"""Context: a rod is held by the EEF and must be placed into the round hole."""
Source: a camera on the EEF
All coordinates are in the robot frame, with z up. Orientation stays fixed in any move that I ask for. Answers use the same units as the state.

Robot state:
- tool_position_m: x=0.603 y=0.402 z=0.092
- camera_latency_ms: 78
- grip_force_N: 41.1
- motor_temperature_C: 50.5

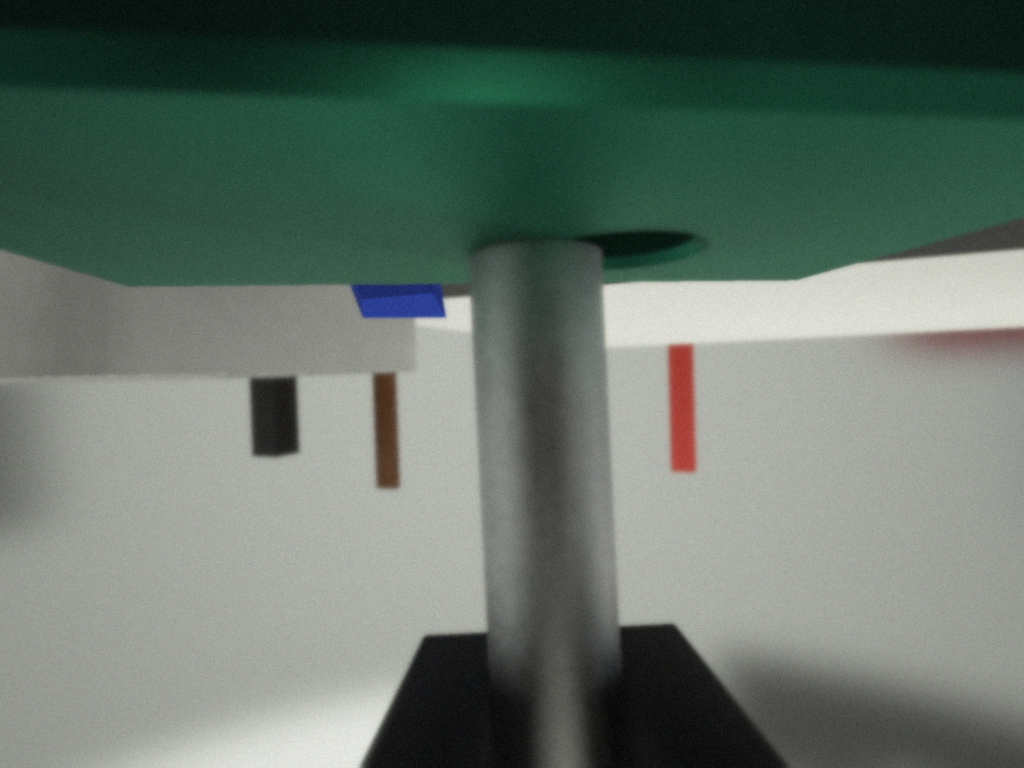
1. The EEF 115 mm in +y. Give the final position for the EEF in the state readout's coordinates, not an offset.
x=0.603 y=0.517 z=0.092
